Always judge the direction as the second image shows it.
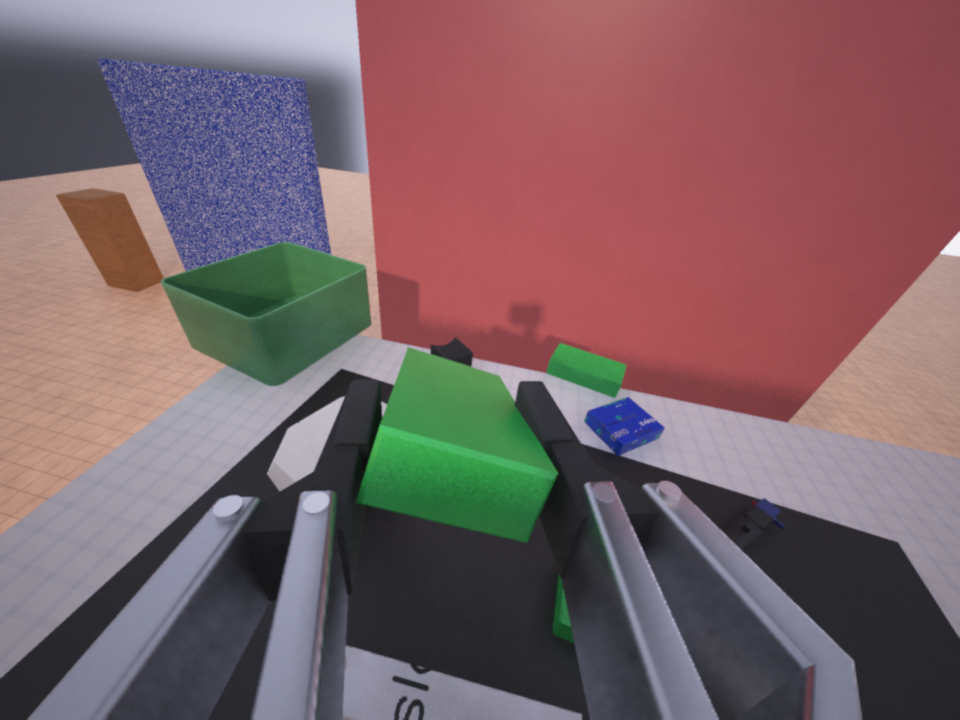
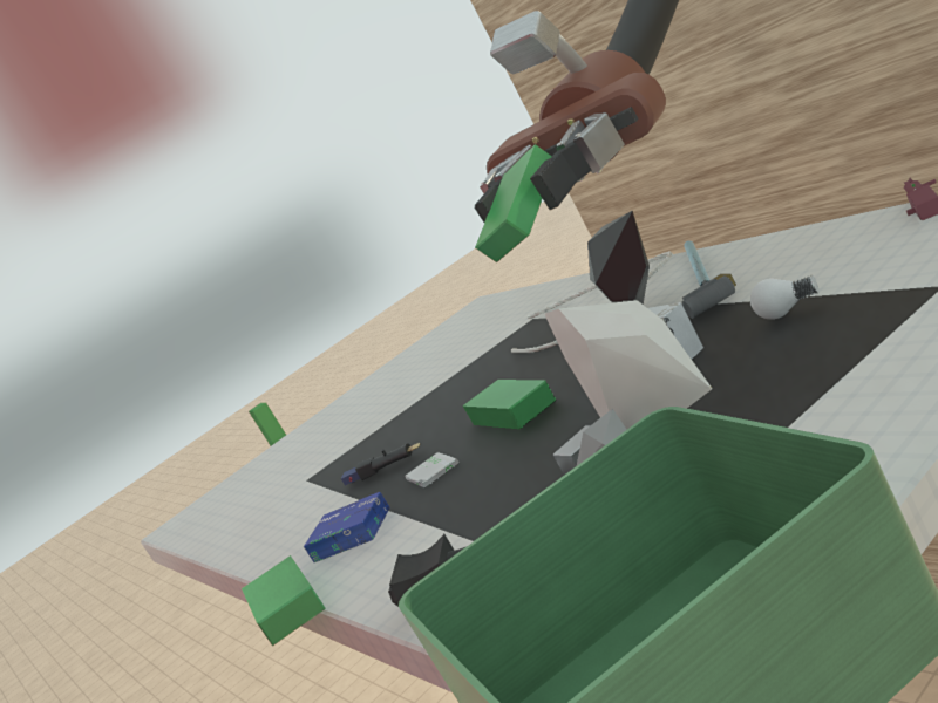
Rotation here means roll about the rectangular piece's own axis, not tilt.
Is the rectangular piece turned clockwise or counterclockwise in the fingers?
Counterclockwise
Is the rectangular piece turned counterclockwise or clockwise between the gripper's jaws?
Counterclockwise
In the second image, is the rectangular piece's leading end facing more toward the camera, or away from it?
Toward
